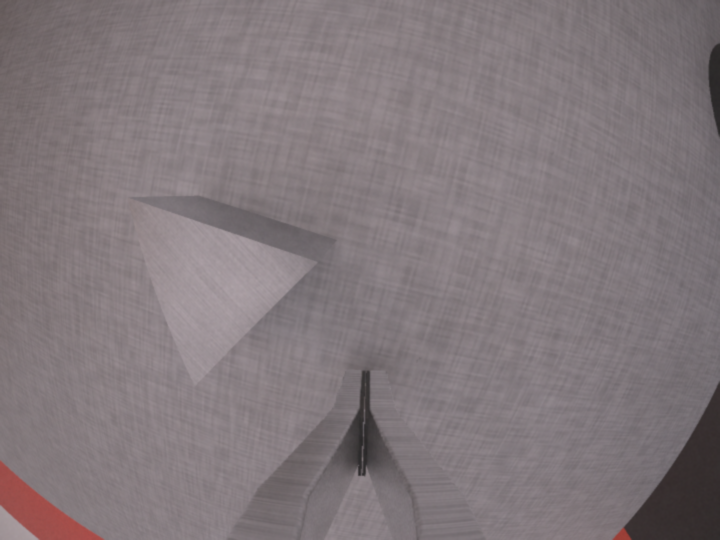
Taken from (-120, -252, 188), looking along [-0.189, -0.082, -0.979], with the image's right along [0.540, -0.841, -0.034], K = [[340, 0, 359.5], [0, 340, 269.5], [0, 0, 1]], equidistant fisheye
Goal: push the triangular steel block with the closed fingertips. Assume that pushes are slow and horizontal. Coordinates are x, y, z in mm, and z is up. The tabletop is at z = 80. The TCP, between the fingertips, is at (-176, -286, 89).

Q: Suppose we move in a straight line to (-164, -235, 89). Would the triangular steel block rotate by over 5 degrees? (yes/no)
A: yes

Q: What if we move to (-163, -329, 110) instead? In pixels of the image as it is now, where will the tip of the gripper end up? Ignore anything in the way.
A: (499, 457)

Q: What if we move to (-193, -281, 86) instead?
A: (329, 418)

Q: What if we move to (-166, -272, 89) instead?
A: (347, 357)

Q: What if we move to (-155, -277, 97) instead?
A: (379, 352)

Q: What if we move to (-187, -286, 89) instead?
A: (348, 419)

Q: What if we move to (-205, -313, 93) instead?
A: (382, 484)

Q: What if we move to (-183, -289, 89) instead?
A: (362, 416)
